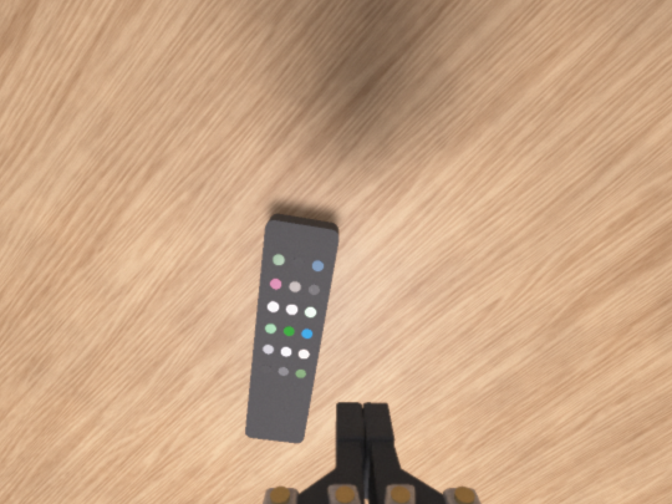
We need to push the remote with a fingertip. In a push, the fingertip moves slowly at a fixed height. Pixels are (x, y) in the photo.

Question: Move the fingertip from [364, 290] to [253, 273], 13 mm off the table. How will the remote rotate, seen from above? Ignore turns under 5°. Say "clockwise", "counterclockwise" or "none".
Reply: counterclockwise
